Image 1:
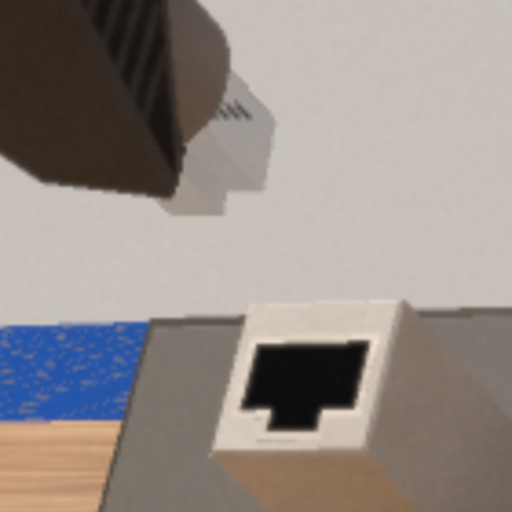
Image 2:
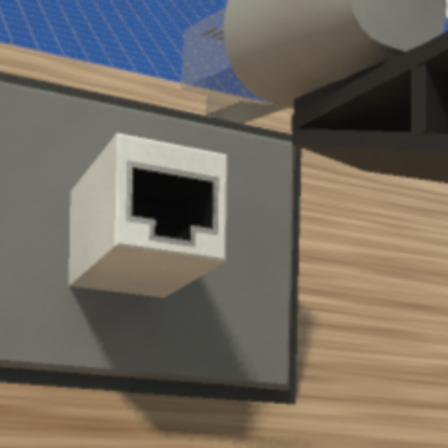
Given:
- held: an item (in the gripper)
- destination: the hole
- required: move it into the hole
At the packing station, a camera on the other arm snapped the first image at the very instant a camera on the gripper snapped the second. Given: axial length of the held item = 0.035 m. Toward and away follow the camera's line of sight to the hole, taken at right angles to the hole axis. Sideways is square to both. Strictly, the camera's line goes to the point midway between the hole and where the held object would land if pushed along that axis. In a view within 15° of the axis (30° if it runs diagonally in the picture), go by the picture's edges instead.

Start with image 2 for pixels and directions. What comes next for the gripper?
Tilt the item's rear end 7° to the left and 7° toward the top of the picture, pivoting on its tip. Shift the item 9.5 mm toward the bottom of the picture. Then slide it straight in.

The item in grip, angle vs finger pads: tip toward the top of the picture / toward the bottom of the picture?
Up
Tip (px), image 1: (208, 156)
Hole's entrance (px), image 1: (305, 376)
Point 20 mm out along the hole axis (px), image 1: (199, 266)
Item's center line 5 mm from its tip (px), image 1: (186, 132)
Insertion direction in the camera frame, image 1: [0.50, 0.43, 0.75]
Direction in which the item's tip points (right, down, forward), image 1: [0.41, 0.31, 0.86]
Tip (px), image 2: (225, 72)
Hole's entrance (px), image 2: (173, 198)
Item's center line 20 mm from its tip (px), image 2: (312, 33)
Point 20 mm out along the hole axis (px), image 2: (221, 157)
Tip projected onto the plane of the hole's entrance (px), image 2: (171, 130)
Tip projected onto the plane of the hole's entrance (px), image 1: (324, 282)
